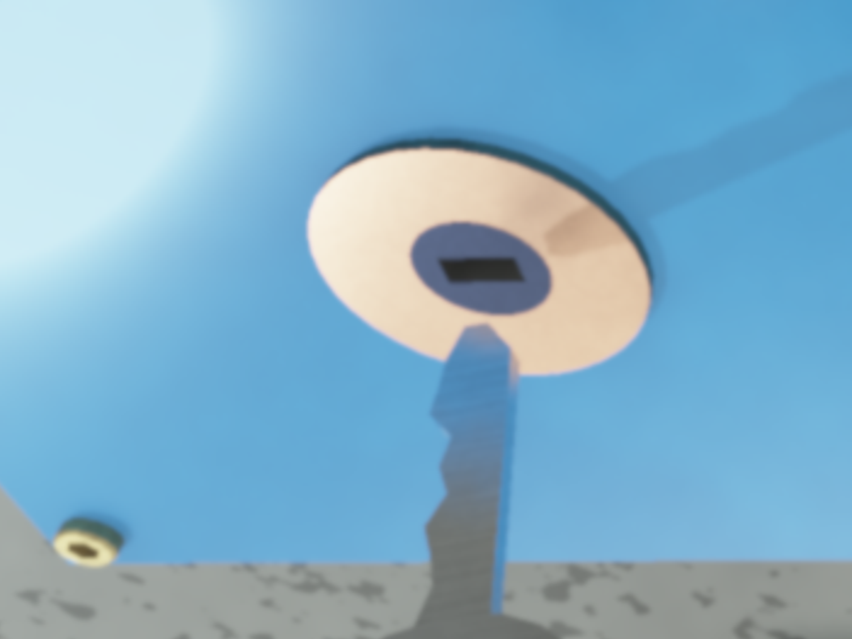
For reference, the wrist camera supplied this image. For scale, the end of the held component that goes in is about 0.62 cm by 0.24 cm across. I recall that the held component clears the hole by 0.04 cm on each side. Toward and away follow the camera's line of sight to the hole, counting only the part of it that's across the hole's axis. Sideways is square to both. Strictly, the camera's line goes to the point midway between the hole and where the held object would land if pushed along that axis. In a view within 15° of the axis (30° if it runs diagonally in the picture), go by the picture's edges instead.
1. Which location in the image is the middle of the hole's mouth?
[481, 269]
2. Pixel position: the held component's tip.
[480, 331]
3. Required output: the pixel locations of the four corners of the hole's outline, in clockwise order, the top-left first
[436, 258], [514, 256], [526, 281], [449, 282]
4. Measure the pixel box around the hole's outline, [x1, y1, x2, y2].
[436, 256, 526, 282]
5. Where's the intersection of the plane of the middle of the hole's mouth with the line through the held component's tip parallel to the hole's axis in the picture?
[502, 282]
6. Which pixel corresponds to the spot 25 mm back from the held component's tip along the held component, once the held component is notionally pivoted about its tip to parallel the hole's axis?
[361, 597]
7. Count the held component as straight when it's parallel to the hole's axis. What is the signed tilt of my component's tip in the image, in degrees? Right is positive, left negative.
-15°
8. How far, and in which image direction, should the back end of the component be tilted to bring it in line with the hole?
15° to the left
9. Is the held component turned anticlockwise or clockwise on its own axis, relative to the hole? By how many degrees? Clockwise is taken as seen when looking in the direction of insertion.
Clockwise, 2°
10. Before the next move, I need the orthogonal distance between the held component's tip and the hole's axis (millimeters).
2.2 mm
